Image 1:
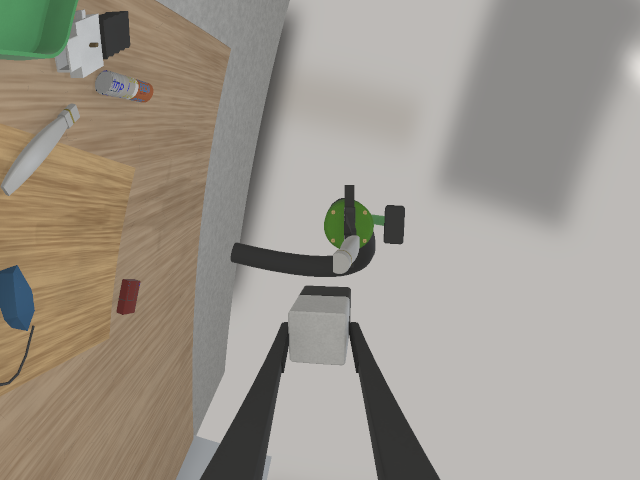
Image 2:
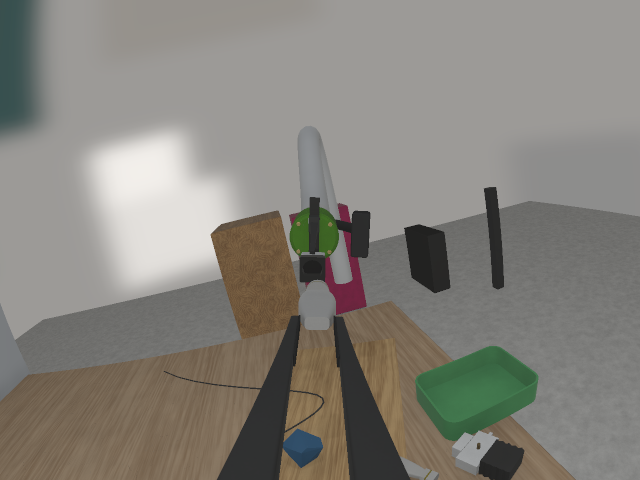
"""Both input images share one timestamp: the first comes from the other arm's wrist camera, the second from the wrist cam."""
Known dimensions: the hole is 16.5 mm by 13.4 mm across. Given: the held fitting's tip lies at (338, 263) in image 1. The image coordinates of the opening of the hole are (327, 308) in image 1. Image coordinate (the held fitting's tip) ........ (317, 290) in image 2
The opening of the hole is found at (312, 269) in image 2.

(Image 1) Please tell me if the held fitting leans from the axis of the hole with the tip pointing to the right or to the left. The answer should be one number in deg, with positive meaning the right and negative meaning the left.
-6
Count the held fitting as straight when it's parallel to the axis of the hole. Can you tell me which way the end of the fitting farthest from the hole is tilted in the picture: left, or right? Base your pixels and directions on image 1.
Right
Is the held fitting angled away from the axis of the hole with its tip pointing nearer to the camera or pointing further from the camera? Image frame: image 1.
further
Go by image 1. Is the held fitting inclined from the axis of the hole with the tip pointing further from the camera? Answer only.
yes
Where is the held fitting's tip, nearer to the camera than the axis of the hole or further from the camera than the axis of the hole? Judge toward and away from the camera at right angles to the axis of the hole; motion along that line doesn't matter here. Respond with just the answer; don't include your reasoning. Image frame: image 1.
nearer
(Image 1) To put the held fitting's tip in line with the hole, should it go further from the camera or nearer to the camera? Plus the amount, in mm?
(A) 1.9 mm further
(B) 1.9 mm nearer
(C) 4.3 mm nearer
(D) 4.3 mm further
D
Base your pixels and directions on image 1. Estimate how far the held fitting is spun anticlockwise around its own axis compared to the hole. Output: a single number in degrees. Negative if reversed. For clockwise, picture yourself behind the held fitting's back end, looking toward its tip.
0
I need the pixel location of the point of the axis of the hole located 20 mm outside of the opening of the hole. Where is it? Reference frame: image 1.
(331, 294)
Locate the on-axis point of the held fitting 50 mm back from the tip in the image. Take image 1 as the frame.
(350, 248)
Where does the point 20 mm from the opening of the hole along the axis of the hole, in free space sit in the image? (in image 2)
(311, 274)
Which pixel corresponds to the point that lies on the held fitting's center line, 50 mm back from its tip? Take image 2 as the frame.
(317, 305)
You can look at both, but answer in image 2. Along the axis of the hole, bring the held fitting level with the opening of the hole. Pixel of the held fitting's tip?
(317, 270)
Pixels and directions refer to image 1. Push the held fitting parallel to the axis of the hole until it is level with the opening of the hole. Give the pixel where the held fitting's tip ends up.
(326, 299)
